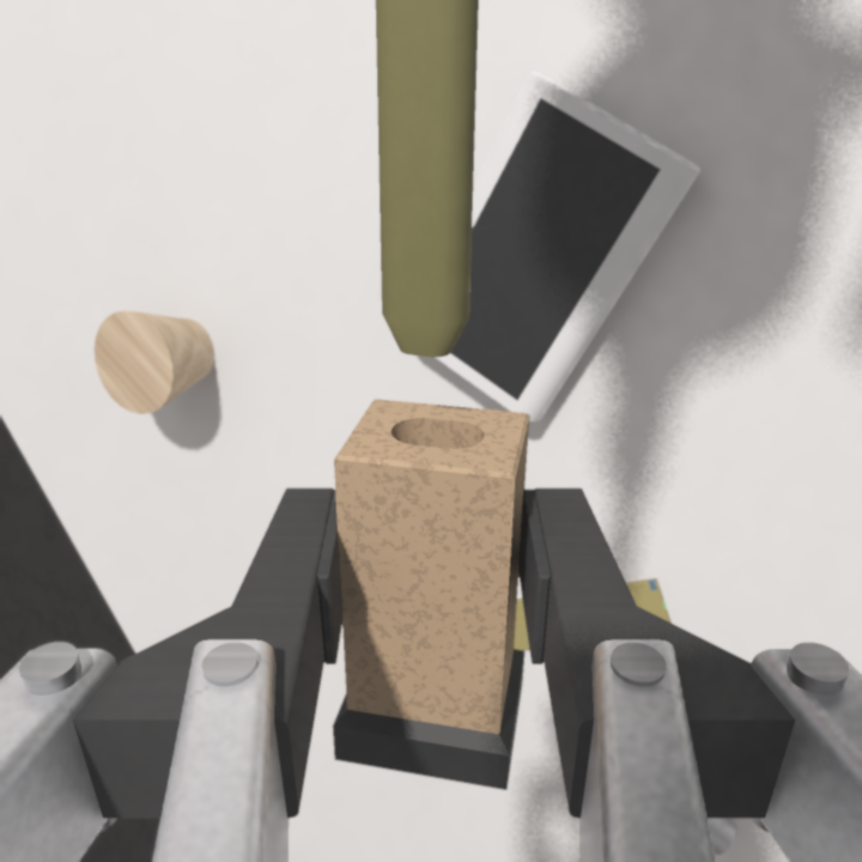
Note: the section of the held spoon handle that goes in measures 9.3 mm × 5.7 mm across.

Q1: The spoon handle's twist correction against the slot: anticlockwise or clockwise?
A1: The twist correction is anticlockwise.

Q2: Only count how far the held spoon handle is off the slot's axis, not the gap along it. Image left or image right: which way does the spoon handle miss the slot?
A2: Image left

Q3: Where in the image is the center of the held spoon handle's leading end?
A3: (425, 350)

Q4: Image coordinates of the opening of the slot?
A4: (437, 432)

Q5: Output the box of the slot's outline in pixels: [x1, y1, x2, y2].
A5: [391, 418, 484, 448]

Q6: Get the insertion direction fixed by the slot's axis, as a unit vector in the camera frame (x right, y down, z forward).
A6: [-0.01, 0.90, 0.44]

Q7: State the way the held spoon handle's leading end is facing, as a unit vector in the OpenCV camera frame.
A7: [-0.01, 0.90, 0.44]

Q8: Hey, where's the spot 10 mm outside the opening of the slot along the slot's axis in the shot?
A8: (438, 348)

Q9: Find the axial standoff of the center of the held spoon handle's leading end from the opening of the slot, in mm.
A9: 9.7 mm

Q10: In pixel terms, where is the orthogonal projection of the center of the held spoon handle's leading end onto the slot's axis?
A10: (438, 351)

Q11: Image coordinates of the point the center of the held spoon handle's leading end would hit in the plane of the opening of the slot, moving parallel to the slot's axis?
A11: (425, 431)
